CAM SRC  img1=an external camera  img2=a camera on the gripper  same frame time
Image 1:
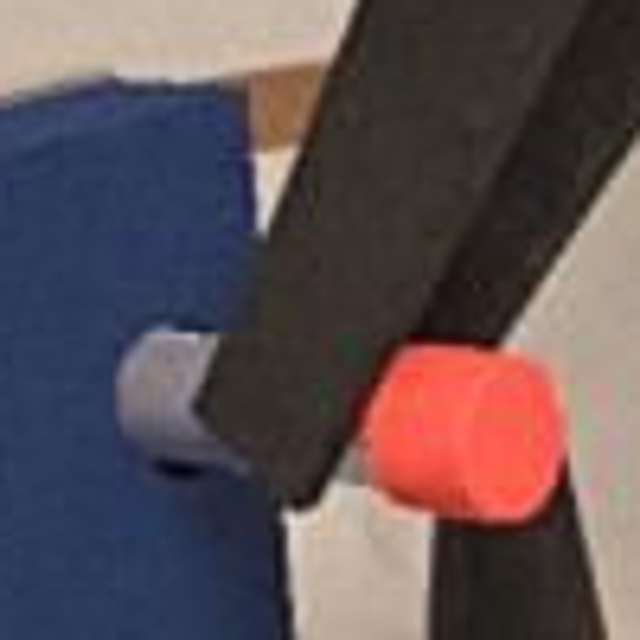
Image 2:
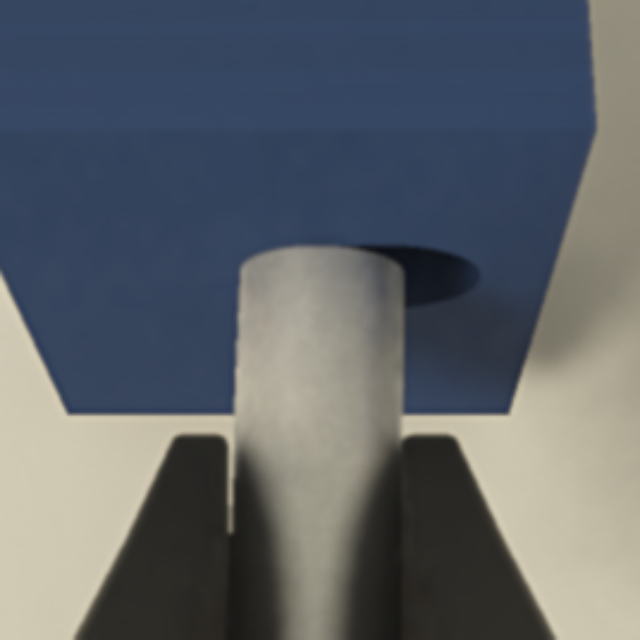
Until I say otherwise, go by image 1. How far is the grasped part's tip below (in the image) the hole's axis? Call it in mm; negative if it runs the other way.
0
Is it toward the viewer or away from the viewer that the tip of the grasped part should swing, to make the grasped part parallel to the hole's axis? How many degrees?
1° toward
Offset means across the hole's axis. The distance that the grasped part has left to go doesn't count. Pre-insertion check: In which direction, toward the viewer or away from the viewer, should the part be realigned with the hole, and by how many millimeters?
Away from the viewer, 5 mm
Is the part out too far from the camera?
No
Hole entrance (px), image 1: (188,401)
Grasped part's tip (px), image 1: (159,393)
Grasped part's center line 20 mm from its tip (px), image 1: (300,411)
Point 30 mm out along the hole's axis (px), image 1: (406,428)
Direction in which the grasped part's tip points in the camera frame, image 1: [-0.69, 0.02, 0.72]
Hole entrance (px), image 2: (381,278)
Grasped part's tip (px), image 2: (322,274)
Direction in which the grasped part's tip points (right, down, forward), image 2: [0.03, -0.91, 0.42]
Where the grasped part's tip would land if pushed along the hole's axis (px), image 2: (322,270)
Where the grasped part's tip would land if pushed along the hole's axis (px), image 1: (157,393)
